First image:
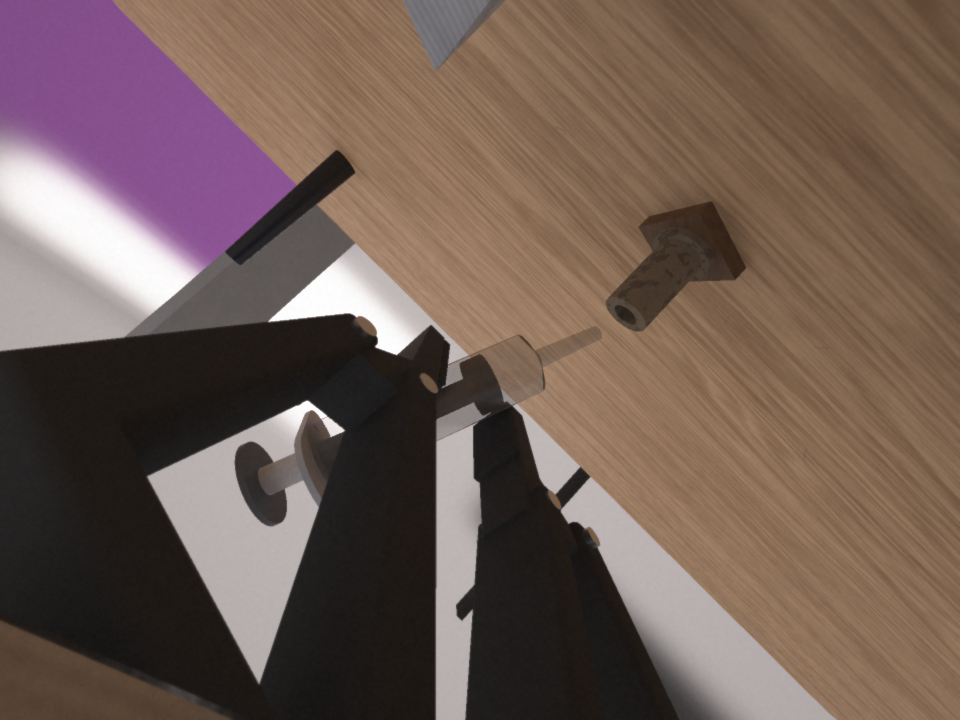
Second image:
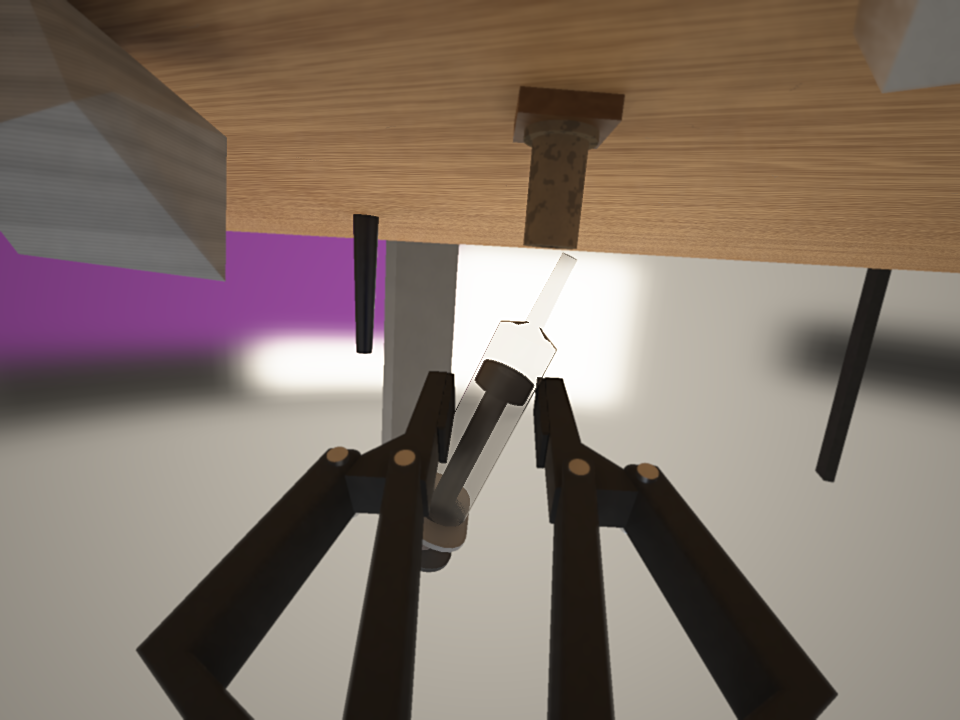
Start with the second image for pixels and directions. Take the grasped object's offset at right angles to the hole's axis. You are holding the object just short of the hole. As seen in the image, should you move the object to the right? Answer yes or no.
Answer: No
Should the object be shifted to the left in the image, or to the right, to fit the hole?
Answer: It should be shifted to the left.
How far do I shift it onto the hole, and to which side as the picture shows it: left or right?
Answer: 5 mm to the left
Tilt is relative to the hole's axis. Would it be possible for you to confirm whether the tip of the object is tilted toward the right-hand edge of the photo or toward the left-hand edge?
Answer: It is tilted toward the right-hand edge.
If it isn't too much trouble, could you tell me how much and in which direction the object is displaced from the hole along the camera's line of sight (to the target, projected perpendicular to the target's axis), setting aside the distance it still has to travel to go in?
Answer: 19 mm away from the camera
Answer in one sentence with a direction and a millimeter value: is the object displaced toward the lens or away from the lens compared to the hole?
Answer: It is displaced 19 mm away from the lens.
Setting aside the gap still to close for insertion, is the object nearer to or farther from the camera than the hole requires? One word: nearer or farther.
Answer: farther
